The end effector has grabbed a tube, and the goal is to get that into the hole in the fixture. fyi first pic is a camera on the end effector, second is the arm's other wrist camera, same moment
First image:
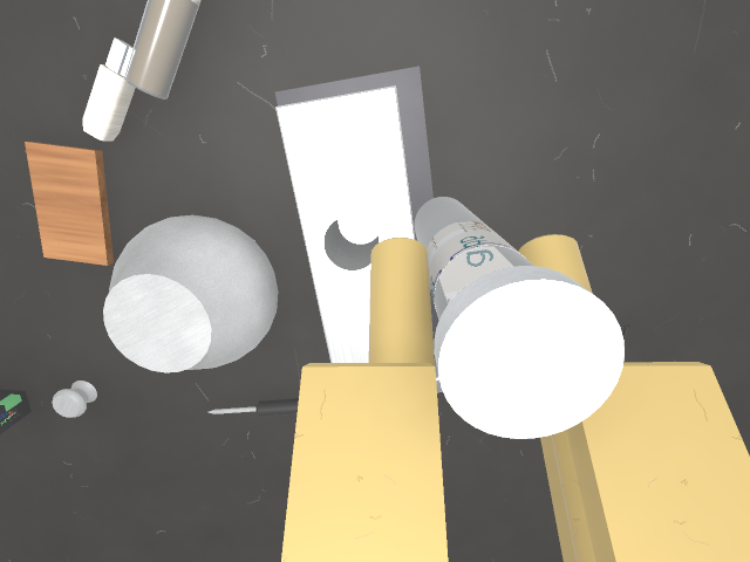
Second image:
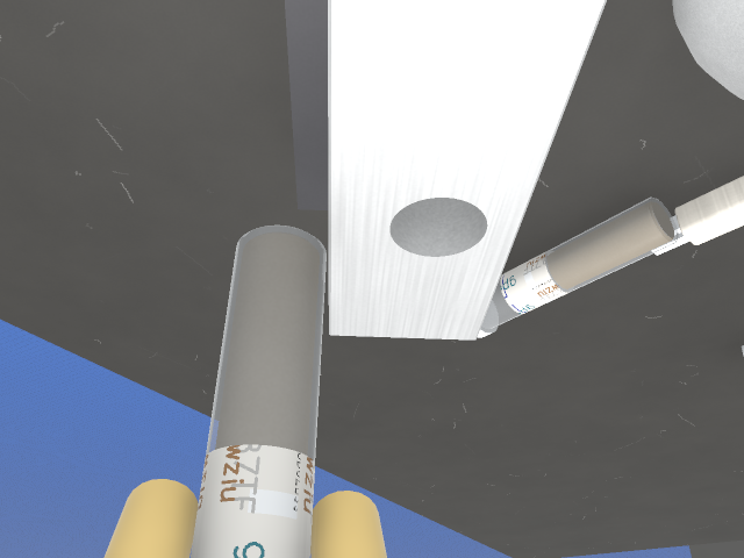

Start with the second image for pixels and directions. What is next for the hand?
Move the tube 35.9 mm right and 3.0 mm towards the camera. Then slide it straight in.
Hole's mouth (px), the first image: (351,243)
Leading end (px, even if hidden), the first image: (441,223)
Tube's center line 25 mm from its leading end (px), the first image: (450,239)
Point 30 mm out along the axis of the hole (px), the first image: (342,265)
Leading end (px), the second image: (282,249)
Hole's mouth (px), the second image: (438,228)
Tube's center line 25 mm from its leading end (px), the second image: (272,346)
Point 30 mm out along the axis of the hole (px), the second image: (444,344)
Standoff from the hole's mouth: 4.8 mm
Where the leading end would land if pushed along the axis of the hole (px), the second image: (283,233)
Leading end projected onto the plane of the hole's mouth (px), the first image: (440,221)
